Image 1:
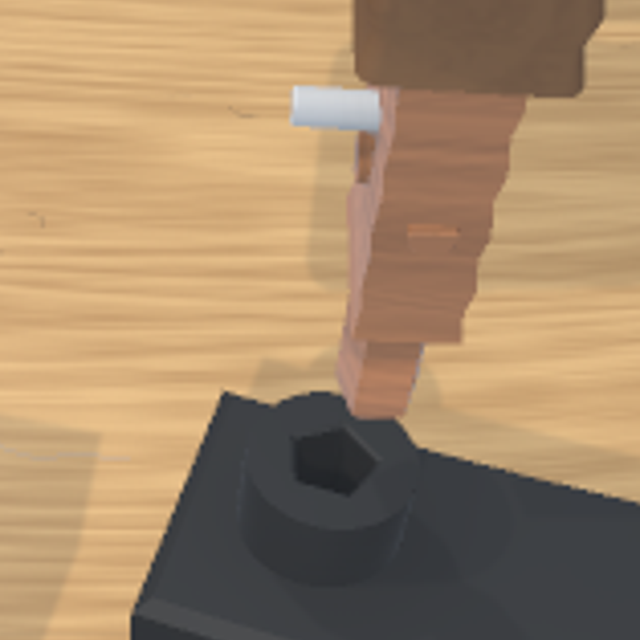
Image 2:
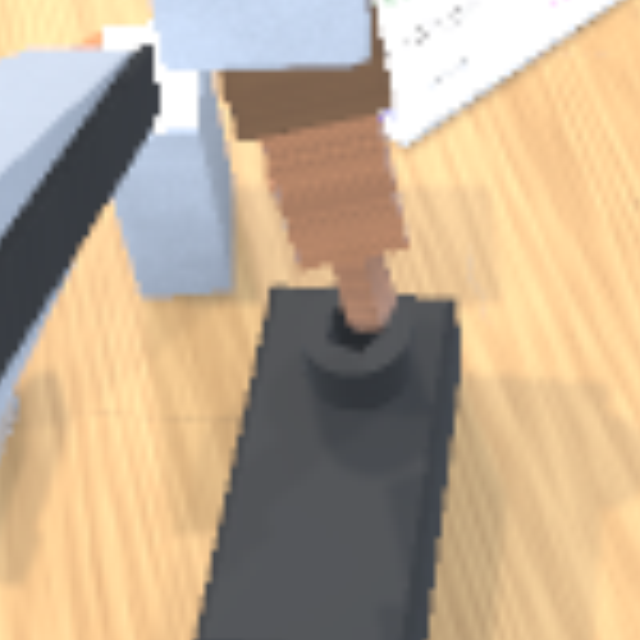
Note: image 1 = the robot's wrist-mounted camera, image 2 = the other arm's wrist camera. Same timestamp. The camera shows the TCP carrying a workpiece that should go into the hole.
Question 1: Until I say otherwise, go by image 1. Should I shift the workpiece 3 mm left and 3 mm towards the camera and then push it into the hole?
Not yet. Swing the workpiece's upper end 5 degrees away from the camera, pivoting on its tip. Turn it 16 degrees clockwise, as seen from its upper end. Then make that move, and guide it straight in.
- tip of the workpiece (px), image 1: (376, 389)
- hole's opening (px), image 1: (333, 458)
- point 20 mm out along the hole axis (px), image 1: (361, 326)
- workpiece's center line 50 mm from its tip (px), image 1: (460, 4)
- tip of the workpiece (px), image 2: (369, 310)
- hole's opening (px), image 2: (355, 326)
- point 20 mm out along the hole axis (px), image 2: (346, 250)
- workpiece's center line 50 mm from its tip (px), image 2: (309, 83)
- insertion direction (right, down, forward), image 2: [-0.04, 0.63, 0.77]
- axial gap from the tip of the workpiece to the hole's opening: 8 mm
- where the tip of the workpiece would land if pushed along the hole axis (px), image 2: (372, 341)
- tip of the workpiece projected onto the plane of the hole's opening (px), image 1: (363, 442)
